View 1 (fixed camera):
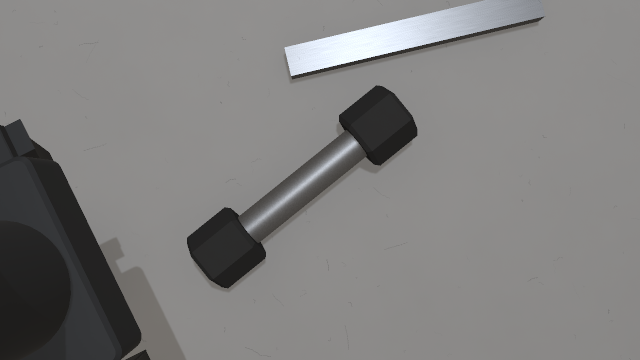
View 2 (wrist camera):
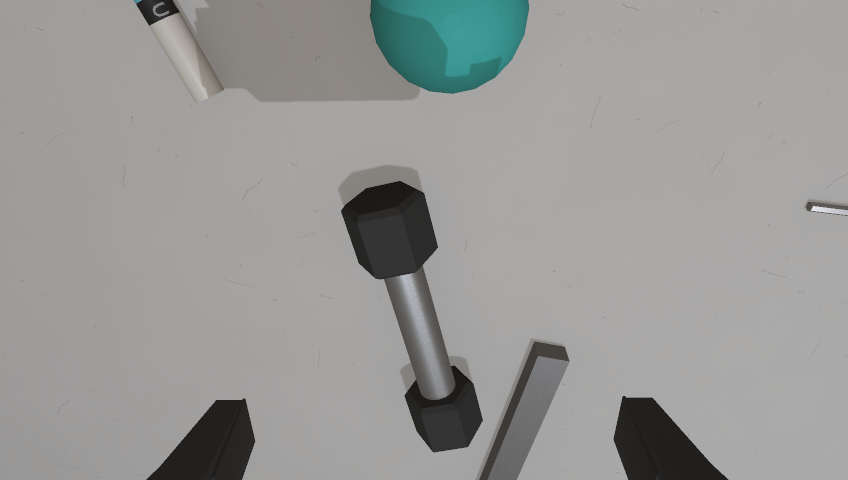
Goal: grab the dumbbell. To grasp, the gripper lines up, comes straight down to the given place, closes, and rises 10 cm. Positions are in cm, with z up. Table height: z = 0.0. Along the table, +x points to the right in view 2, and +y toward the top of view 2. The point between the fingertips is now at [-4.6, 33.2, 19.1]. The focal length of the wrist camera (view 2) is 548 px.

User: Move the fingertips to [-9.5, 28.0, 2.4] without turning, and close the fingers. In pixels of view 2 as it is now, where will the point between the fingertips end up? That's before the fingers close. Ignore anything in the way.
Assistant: [345, 258]

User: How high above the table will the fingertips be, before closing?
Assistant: 2.4 cm

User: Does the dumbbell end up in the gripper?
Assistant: No.

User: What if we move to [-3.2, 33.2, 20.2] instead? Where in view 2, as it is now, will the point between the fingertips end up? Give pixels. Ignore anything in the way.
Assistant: [491, 456]

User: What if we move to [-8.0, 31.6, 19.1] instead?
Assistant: [309, 461]

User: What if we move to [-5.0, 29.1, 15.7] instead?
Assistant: [420, 428]

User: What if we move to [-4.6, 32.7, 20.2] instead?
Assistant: [433, 471]
